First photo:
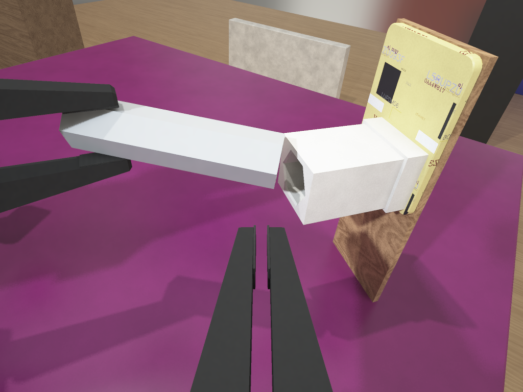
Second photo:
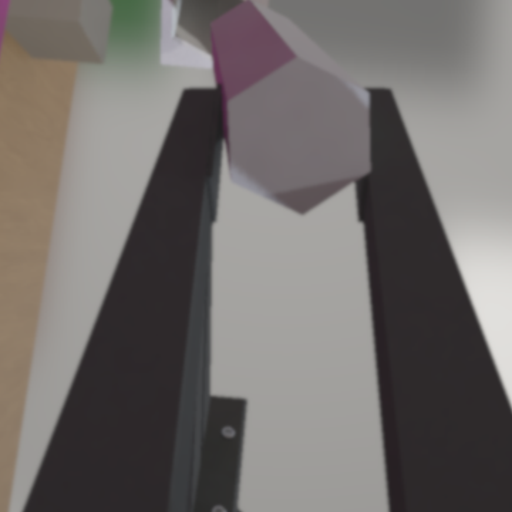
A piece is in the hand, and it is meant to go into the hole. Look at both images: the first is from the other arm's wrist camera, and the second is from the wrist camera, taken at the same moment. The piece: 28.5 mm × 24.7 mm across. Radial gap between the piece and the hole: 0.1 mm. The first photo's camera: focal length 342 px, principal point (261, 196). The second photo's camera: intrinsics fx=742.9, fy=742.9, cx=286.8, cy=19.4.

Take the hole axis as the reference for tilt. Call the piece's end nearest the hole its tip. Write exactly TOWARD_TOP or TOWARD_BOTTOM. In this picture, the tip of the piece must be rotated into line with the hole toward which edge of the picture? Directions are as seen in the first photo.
TOWARD_TOP
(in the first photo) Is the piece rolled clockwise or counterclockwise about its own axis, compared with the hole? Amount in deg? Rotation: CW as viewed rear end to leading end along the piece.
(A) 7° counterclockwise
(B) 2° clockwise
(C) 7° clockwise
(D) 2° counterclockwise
A
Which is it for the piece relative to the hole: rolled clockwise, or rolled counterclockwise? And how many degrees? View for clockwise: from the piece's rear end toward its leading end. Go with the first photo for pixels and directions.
Counterclockwise, 7°
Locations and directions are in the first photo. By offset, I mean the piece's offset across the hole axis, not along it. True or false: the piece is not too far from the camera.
True
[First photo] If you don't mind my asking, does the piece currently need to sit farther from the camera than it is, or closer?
farther
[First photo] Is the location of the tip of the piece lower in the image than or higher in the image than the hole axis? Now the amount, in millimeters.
Higher, 10 mm
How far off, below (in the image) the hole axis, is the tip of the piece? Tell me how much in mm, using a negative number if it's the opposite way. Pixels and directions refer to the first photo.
-10
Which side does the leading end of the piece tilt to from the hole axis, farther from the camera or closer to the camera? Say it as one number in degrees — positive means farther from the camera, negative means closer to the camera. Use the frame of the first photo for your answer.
-21
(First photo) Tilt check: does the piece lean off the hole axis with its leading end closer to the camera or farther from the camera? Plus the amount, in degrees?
Closer, 21°
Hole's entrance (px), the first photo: (293, 178)
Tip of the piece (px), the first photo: (279, 161)
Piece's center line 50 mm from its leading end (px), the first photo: (184, 142)
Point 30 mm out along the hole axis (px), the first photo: (239, 187)
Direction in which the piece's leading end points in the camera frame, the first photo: [0.98, 0.20, -0.04]
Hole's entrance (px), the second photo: (213, 23)
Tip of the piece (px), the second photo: (250, 43)
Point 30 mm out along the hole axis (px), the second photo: (206, 81)
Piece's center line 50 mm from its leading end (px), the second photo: (266, 73)
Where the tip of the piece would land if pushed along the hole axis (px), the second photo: (251, 26)
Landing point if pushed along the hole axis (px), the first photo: (296, 159)
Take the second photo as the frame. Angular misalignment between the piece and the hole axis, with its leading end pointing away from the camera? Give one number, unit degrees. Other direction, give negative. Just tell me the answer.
+28
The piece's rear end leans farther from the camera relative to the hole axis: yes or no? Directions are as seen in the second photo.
No
